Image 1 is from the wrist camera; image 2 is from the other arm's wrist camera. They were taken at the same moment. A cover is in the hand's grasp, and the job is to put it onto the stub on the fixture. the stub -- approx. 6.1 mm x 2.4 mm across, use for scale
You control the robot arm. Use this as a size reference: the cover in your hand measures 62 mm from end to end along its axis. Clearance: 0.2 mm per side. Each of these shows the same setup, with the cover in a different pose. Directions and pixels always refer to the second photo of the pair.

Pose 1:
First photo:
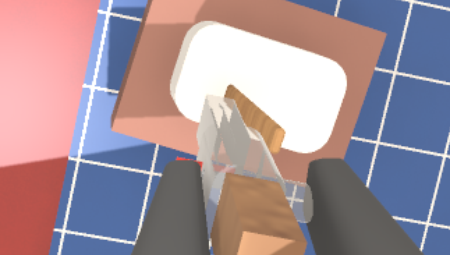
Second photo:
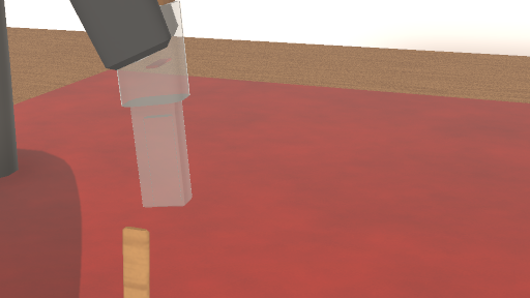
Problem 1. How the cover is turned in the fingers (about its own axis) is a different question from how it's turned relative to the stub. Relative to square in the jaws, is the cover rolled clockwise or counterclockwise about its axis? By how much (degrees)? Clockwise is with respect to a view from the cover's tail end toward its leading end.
Clockwise, 12°

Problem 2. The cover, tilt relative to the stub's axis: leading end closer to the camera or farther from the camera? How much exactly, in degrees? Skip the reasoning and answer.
Closer, 4°

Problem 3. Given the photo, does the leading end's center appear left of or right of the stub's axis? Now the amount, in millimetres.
Right, 7 mm

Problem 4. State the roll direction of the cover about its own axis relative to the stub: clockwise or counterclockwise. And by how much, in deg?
Counterclockwise, 6°

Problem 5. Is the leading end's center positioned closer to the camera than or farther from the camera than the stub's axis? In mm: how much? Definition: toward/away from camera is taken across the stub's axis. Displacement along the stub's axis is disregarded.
Farther, 14 mm
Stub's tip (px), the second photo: [135, 228]

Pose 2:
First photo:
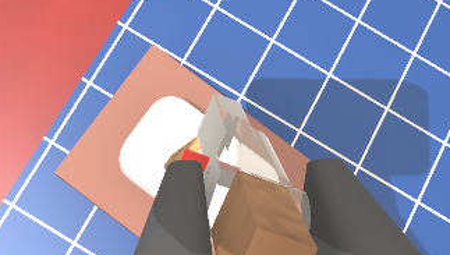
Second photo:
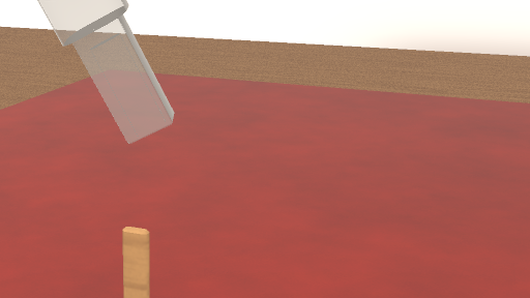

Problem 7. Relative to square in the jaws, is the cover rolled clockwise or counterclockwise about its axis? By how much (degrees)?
Clockwise, 22°

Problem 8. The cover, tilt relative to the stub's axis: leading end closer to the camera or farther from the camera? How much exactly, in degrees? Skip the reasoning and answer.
Farther, 2°

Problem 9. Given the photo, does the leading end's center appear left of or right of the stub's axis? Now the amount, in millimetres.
Right, 3 mm

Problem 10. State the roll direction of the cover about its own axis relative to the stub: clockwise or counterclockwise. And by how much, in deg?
Counterclockwise, 16°

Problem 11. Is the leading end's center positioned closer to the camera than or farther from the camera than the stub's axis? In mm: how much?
0 mm
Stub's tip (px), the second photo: [135, 228]

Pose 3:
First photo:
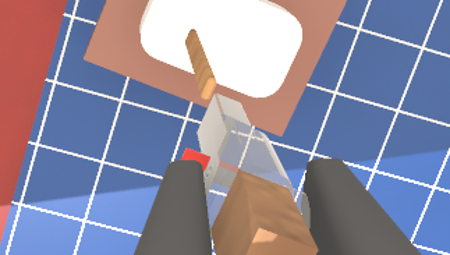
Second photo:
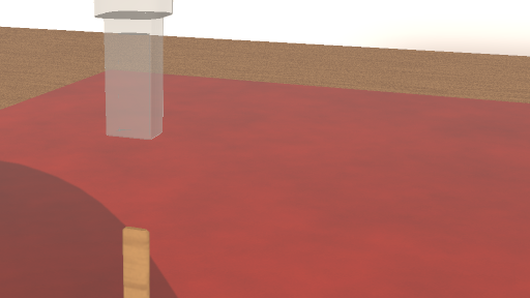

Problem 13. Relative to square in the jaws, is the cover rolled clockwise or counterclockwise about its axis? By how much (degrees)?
Clockwise, 23°

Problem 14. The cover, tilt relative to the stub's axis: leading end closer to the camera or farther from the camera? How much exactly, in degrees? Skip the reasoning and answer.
0°

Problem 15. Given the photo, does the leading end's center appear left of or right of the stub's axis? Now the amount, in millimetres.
0 mm

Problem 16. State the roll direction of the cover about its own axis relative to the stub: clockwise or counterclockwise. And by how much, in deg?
0°

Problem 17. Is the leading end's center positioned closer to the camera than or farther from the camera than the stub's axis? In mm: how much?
0 mm
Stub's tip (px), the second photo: [135, 228]

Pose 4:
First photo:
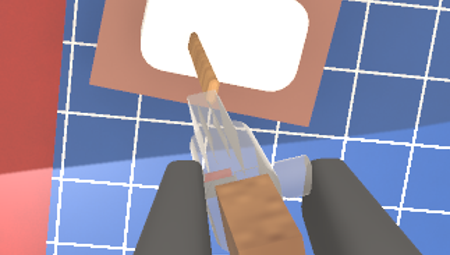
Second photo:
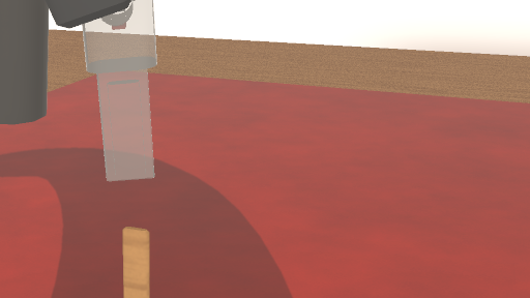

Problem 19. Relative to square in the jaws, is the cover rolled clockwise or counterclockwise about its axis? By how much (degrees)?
Counterclockwise, 12°

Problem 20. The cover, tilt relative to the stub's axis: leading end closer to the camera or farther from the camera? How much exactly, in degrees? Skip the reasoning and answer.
Farther, 3°

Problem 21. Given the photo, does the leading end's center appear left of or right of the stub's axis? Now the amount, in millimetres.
Left, 1 mm

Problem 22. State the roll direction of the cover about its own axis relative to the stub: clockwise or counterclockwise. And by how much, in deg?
Counterclockwise, 24°

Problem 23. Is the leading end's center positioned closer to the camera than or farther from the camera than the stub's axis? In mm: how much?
Farther, 3 mm
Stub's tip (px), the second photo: [135, 228]

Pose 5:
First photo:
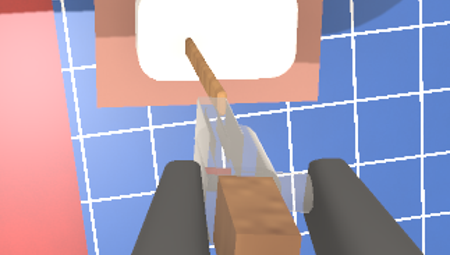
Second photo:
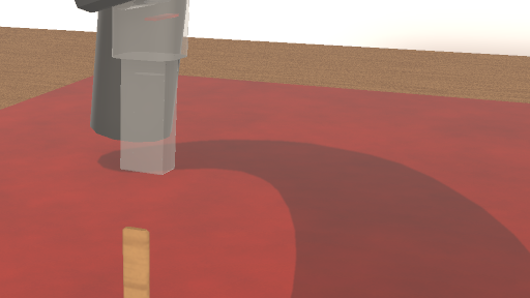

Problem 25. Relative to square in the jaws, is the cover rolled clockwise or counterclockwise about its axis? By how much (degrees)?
Clockwise, 4°

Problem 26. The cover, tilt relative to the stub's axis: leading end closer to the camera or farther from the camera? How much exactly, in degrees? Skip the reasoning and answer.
Closer, 2°

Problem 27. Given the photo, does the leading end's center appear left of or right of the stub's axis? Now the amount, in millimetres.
Right, 3 mm

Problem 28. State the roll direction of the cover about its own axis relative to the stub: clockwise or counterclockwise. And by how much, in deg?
Clockwise, 4°

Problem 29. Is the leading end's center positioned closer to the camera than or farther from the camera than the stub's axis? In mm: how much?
Farther, 4 mm
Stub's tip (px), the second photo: [135, 228]
